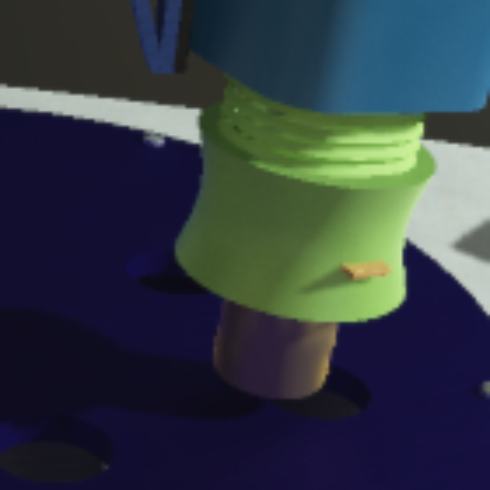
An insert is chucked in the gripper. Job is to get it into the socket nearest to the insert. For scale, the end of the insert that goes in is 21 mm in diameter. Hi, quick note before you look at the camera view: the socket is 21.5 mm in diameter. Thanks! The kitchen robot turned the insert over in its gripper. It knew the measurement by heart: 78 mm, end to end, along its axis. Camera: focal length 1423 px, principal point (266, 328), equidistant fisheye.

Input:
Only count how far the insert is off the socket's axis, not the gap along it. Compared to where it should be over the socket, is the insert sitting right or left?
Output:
left

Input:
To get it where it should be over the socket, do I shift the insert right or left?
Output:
right

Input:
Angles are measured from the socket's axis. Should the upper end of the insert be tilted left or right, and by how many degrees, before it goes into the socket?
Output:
Left, 3 degrees

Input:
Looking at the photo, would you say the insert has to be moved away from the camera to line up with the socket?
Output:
Yes
